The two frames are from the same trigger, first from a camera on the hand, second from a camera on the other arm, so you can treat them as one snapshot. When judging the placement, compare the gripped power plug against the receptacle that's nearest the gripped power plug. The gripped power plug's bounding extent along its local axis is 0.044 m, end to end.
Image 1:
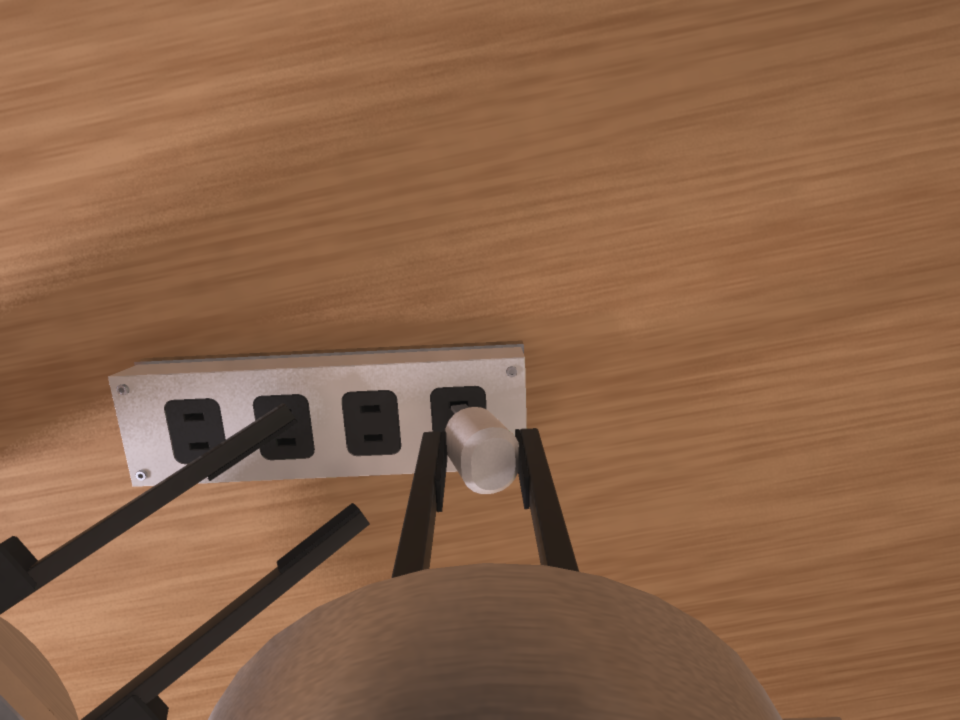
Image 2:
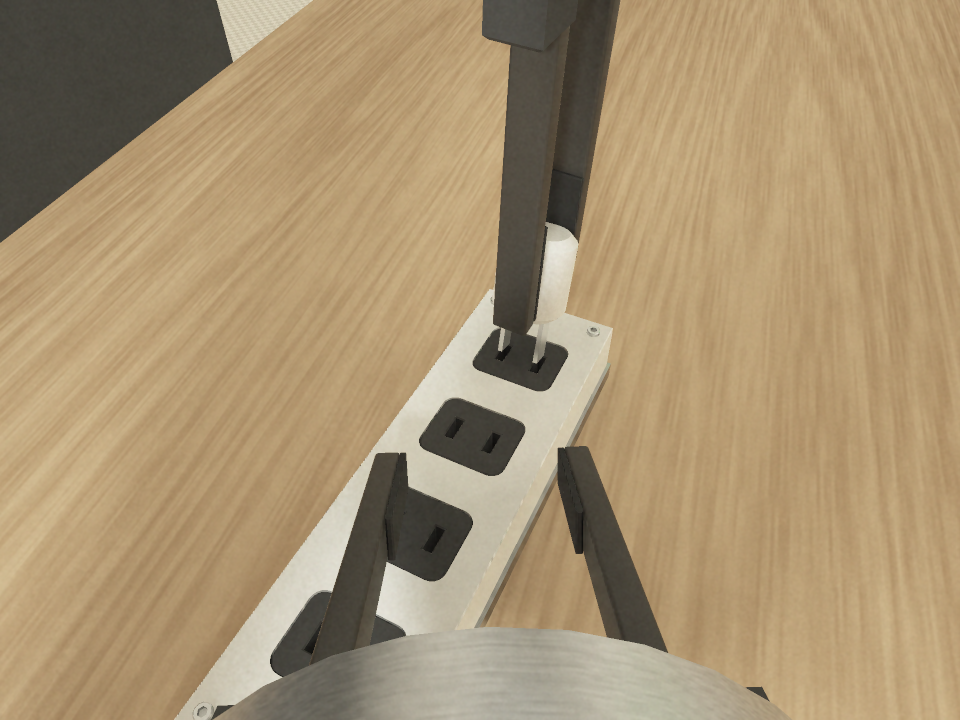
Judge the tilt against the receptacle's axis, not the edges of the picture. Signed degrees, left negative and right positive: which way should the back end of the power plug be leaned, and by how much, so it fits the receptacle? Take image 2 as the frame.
-5.6°

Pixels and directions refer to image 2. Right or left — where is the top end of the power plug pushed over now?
It is pushed over to the right.

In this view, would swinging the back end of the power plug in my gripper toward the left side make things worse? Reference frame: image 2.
No

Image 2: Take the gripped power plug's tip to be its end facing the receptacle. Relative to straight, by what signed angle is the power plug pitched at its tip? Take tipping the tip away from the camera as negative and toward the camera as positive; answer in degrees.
+15.6°

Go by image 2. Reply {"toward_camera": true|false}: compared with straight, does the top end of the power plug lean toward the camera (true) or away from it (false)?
{"toward_camera": false}
